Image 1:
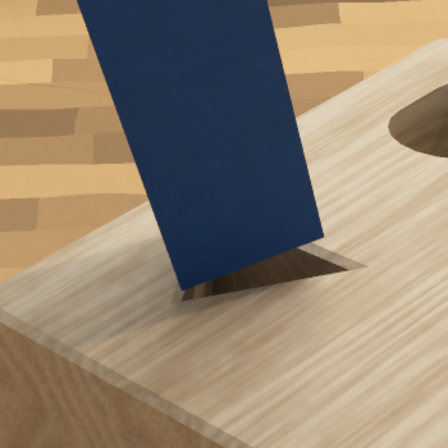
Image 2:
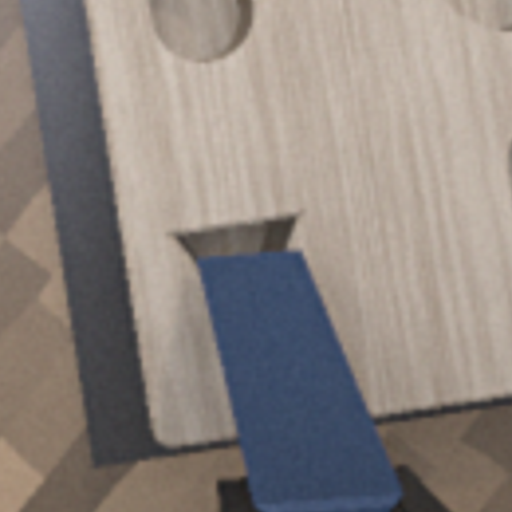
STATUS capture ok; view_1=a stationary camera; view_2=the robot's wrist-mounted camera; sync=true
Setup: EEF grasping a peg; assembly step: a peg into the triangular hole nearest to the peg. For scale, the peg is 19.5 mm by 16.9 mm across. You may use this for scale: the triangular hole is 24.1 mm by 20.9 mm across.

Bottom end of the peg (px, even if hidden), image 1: (241, 241)
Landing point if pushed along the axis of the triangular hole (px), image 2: (246, 274)
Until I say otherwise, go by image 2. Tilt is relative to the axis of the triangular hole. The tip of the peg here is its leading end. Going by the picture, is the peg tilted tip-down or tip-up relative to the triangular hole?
tip-up
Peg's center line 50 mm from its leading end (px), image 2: (304, 456)
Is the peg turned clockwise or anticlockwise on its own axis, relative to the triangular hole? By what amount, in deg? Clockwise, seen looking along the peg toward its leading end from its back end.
Clockwise, 4 degrees
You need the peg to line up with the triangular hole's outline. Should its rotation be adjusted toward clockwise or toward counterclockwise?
It should be adjusted toward counterclockwise.
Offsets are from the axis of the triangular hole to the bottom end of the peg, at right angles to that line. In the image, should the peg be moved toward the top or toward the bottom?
Top
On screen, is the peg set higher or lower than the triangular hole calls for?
lower
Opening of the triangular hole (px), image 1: (248, 254)
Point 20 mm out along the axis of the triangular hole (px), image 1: (254, 122)
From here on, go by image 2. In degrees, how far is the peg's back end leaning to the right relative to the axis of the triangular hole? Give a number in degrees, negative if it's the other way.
+2
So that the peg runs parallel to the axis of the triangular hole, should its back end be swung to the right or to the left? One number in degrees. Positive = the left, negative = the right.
+2
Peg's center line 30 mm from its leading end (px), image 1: (189, 71)
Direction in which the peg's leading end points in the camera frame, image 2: [-0.02, -0.32, 0.95]
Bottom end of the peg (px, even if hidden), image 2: (248, 277)
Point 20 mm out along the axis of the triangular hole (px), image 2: (257, 283)
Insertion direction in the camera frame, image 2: [0.02, 0.02, 1.00]
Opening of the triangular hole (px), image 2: (242, 263)
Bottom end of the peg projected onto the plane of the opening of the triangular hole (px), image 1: (240, 262)
